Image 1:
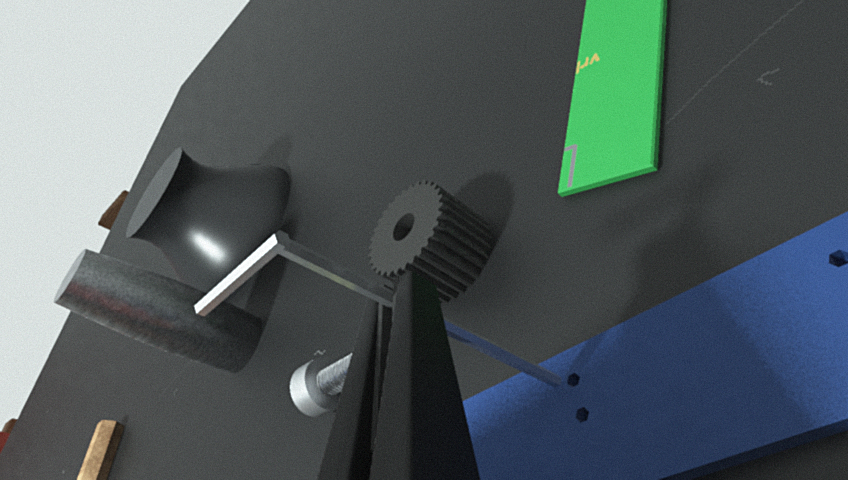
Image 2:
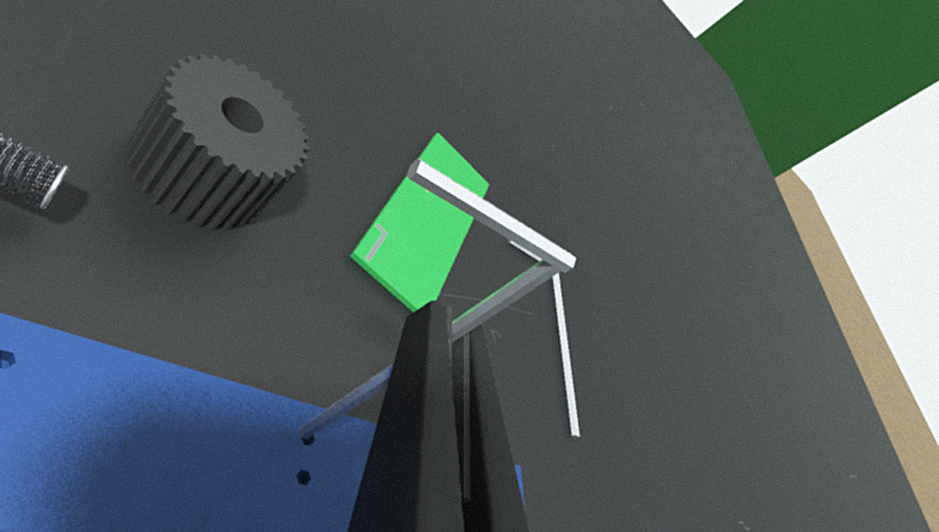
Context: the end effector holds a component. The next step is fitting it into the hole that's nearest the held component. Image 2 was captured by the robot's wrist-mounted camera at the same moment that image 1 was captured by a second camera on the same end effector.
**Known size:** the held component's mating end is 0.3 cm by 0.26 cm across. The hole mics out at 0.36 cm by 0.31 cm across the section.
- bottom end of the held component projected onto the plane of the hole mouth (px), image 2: (297, 436)
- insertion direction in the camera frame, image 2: [-0.67, 0.48, 0.56]
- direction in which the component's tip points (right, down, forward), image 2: [-0.65, 0.49, 0.58]

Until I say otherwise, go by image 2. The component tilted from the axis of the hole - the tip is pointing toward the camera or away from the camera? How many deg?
away, 1°
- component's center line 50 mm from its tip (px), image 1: (393, 300)

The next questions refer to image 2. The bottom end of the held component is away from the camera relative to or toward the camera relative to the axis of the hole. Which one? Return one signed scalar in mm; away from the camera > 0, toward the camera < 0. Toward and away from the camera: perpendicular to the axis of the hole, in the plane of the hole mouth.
-2.1

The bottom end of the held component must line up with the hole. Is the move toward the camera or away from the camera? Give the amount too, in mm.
away, 2.1 mm
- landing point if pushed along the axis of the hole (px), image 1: (564, 385)

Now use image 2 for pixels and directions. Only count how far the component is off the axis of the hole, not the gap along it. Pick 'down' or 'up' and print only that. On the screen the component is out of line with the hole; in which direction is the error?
up
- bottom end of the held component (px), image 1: (557, 381)

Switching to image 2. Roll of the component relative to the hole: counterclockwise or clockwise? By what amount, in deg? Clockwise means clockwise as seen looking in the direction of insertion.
clockwise, 4°
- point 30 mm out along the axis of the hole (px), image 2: (390, 387)
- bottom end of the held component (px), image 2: (304, 432)
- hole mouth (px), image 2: (308, 438)
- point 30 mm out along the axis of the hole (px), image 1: (490, 333)

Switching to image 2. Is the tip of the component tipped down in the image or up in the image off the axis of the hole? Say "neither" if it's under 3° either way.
neither
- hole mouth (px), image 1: (573, 380)
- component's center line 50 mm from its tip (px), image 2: (452, 332)

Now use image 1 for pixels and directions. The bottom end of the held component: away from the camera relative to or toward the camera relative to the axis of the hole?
away
